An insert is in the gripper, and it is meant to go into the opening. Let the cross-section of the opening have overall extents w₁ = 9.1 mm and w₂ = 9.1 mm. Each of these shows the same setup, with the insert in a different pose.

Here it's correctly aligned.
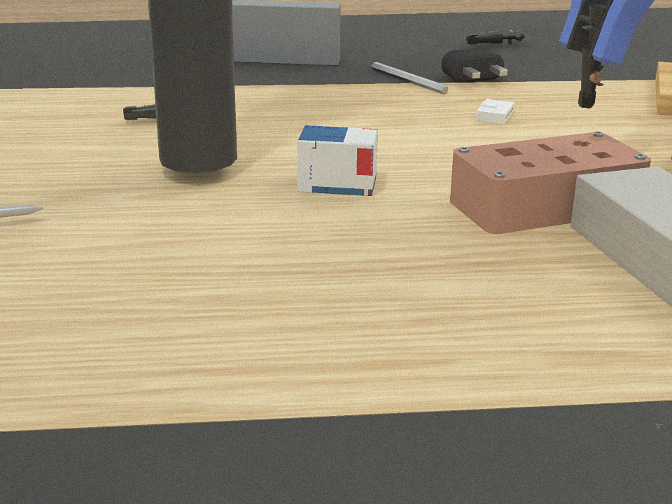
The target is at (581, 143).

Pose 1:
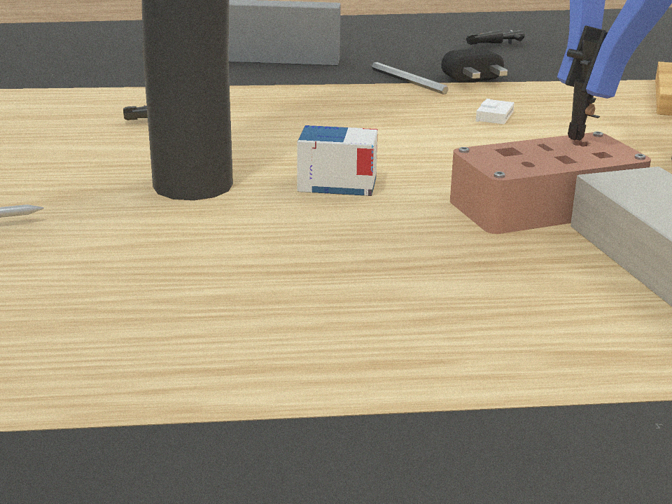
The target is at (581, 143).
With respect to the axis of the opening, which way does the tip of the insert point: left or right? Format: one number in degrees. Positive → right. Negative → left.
-3
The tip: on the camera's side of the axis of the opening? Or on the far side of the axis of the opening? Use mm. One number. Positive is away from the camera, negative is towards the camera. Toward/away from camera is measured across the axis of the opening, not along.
1.5
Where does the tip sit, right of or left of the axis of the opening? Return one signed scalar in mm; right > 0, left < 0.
-3.4
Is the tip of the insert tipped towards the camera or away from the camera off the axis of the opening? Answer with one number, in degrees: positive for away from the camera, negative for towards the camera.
-3
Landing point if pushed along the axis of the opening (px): (574, 141)

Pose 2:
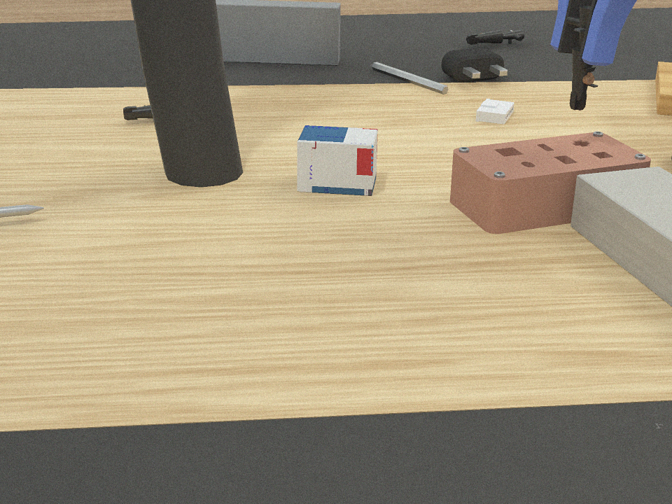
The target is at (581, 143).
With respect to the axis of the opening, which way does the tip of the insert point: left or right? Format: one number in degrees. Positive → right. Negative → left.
0
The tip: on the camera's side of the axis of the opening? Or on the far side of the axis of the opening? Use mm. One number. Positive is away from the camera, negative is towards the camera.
-3.4
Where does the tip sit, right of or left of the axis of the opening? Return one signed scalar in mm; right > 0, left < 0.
-4.3
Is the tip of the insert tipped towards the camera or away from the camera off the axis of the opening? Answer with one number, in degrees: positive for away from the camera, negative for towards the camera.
0
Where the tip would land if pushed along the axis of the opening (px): (572, 144)

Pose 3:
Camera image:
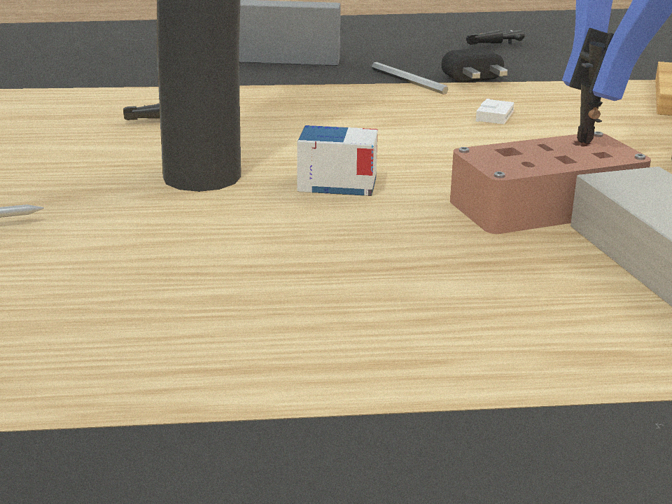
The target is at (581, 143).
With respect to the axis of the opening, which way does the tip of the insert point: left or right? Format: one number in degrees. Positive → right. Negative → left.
-1
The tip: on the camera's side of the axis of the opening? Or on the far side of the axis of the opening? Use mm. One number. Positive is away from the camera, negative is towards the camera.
1.2
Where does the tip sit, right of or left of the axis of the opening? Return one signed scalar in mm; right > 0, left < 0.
1.6
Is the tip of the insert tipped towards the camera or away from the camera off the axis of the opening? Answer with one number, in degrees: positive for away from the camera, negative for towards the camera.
0
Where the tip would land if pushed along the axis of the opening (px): (584, 142)

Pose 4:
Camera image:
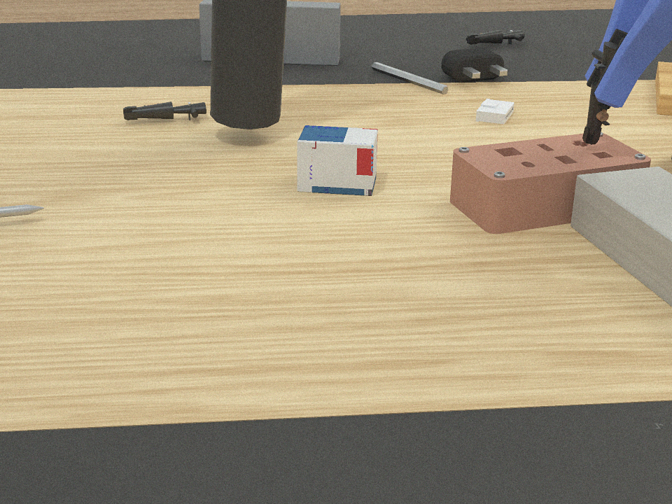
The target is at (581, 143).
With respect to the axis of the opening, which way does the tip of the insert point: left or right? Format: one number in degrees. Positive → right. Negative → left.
-5
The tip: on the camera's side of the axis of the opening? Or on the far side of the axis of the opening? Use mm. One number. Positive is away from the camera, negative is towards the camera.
-9.9
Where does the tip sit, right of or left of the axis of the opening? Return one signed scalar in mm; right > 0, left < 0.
4.3
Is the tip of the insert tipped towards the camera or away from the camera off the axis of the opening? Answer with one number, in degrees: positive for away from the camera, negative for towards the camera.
4
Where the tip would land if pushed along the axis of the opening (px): (588, 150)

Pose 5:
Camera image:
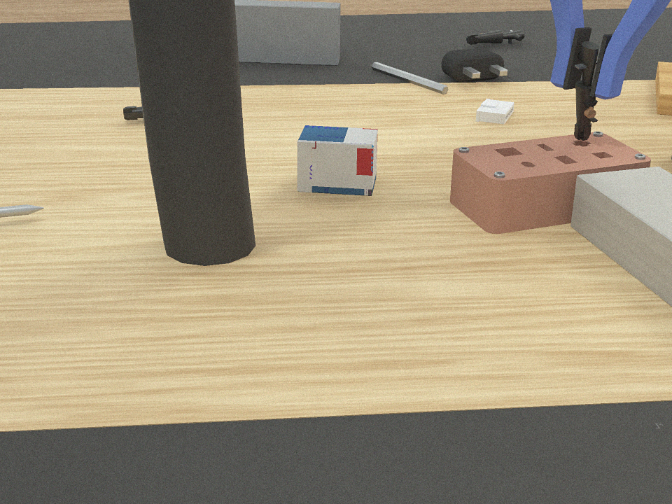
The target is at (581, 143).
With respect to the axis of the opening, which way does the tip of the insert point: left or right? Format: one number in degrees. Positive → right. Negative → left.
2
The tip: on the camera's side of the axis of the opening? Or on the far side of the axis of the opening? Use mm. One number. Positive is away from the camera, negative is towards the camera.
2.9
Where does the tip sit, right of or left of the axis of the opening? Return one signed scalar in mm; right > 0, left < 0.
0.0
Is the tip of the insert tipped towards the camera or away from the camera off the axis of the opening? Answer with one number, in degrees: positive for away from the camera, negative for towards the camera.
9
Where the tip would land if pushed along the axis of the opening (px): (581, 141)

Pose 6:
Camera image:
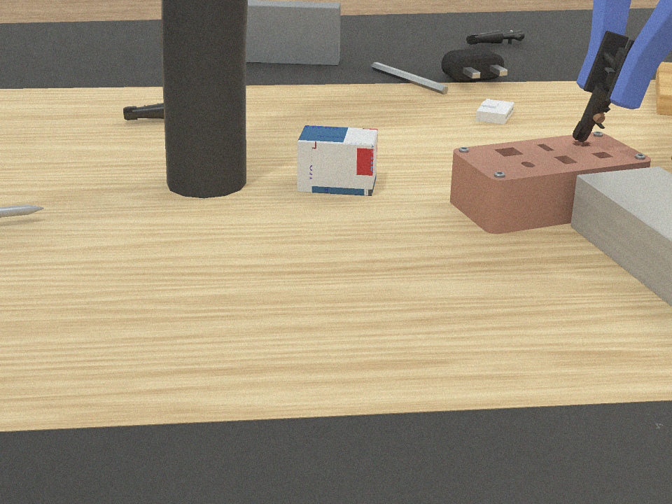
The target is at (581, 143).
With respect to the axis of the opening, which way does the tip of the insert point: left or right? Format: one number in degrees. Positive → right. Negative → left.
-21
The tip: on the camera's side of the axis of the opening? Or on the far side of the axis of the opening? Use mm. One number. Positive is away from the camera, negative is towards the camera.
-4.0
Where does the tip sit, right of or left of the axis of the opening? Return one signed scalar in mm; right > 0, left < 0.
-1.8
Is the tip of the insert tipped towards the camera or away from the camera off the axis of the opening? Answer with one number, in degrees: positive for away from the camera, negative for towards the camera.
8
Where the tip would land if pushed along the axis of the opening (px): (577, 145)

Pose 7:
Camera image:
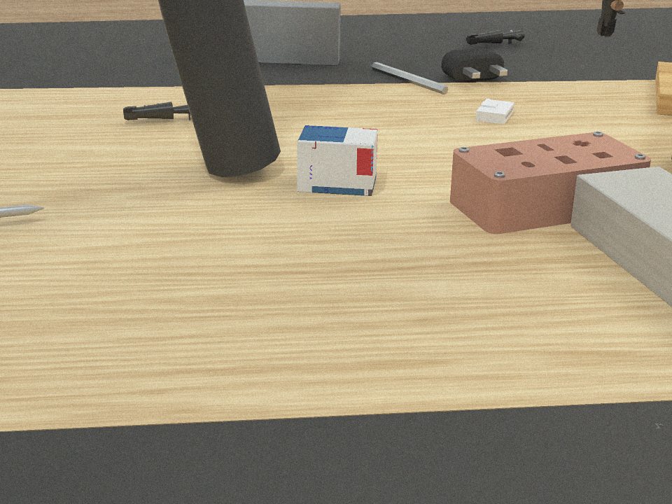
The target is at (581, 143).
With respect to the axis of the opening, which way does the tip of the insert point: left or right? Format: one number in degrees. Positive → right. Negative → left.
-4
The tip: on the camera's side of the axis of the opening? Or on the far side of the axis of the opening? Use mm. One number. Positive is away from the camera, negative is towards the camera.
-0.8
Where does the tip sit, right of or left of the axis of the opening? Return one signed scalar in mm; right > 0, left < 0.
4.6
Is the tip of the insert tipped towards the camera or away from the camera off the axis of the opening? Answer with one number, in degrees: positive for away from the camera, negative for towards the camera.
5
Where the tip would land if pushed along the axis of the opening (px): (590, 144)
